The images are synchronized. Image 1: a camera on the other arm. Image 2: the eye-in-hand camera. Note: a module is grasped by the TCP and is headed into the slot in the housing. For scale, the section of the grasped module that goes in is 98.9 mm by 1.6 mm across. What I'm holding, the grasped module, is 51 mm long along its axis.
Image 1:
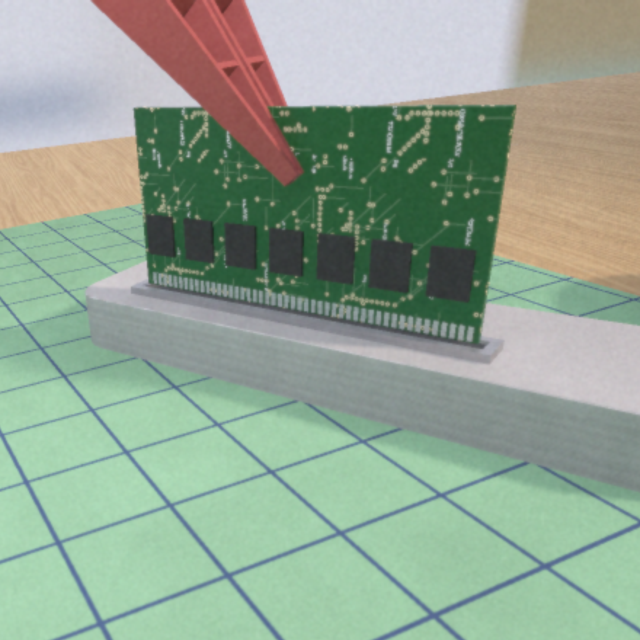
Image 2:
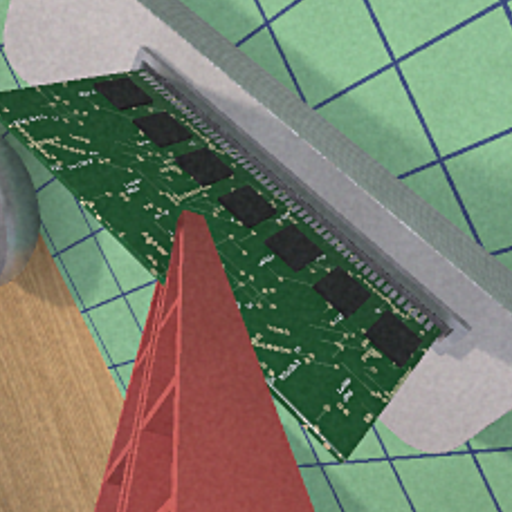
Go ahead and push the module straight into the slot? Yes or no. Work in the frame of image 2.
Yes. It's lined up and straight, so push it straight in.
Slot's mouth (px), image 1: (289, 309)
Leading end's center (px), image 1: (289, 308)
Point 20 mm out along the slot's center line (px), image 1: (290, 236)
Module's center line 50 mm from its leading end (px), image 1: (292, 109)
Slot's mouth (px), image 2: (279, 190)
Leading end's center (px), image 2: (279, 190)
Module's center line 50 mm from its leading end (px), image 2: (143, 258)
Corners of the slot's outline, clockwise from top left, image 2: (144, 63), (447, 328), (436, 338), (139, 76)
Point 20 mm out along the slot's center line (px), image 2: (234, 213)
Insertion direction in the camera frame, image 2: [0.59, -0.33, 0.74]
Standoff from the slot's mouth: 0 mm
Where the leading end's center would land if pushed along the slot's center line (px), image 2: (279, 190)
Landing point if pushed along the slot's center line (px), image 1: (289, 309)
